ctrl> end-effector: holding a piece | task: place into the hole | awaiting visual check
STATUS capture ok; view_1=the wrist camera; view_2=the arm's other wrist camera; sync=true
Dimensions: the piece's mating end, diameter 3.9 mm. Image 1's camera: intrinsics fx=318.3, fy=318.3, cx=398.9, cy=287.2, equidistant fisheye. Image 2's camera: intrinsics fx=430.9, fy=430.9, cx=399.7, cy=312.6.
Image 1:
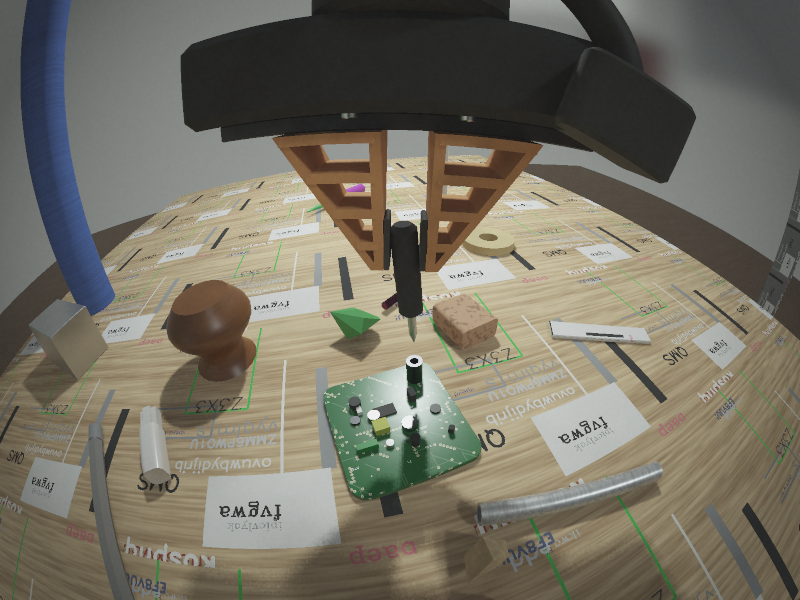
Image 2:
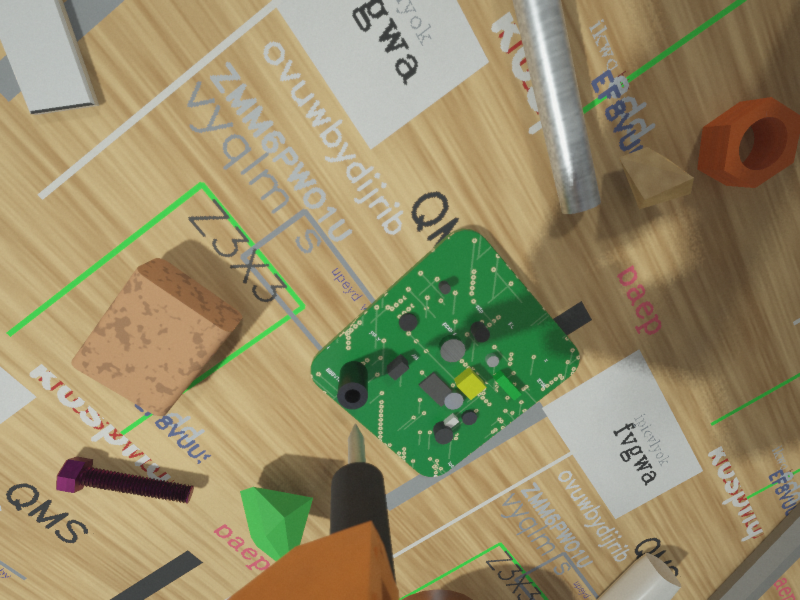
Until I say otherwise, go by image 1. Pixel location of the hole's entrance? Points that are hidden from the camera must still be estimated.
(414, 360)

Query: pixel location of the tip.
(413, 341)

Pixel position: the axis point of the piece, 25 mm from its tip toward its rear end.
(410, 300)

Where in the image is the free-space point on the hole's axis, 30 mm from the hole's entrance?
(413, 314)

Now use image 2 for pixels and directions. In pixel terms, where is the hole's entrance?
(352, 396)

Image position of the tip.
(355, 424)

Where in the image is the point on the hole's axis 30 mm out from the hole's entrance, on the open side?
(348, 468)

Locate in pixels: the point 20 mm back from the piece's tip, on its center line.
(357, 483)

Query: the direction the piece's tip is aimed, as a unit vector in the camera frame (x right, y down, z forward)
[-0.12, -0.37, 0.92]

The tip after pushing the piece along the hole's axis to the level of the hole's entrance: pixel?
(356, 395)

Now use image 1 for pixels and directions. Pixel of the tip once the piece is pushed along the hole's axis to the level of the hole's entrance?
(414, 362)

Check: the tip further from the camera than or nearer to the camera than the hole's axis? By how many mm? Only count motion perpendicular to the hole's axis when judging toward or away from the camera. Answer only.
1.1 mm nearer

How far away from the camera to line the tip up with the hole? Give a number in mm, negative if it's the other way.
1.1

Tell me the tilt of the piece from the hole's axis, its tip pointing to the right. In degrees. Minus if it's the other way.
3

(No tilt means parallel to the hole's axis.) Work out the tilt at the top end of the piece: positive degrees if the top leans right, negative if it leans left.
-3°

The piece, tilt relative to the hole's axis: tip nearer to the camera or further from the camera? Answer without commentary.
Further

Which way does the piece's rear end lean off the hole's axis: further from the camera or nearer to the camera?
Nearer

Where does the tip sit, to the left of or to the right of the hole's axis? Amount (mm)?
0.0 mm

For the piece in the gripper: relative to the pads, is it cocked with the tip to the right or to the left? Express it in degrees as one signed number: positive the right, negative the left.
6

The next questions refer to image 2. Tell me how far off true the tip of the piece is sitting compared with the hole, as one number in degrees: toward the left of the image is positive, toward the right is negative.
3°
